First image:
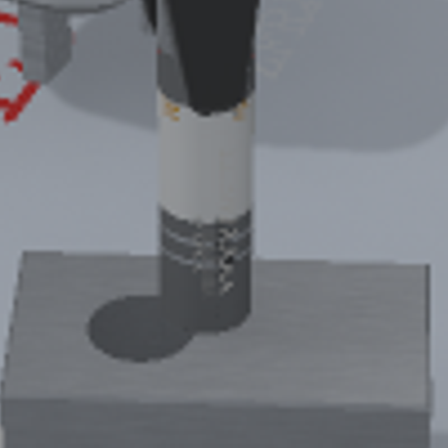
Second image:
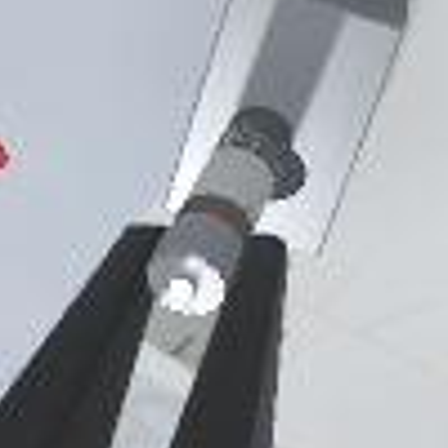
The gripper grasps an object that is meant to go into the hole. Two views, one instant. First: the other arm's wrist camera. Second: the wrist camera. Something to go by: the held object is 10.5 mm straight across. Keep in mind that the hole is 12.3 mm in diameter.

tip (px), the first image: x=205, y=310
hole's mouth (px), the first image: x=141, y=328
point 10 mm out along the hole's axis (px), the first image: x=138, y=256
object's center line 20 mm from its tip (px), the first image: x=206, y=156
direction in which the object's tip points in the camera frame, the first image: [-0.04, 0.73, 0.69]
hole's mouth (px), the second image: x=268, y=170
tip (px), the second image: x=261, y=133
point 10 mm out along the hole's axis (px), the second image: x=258, y=203
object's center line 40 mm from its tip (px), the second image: x=192, y=267
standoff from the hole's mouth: 0.5 mm
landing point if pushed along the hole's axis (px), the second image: x=262, y=131
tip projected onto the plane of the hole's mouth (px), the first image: x=205, y=314
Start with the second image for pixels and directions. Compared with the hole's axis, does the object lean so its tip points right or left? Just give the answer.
right
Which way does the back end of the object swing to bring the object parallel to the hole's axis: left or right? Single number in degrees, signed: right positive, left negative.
4
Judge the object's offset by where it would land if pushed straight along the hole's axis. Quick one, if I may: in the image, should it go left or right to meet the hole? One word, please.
right
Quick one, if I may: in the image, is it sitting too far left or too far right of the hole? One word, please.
left
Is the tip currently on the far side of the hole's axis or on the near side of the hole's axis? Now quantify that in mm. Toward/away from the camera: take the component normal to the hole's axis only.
near side, 7.3 mm
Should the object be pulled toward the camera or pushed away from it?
pushed
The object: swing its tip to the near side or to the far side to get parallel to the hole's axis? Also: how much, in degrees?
near side, 1°
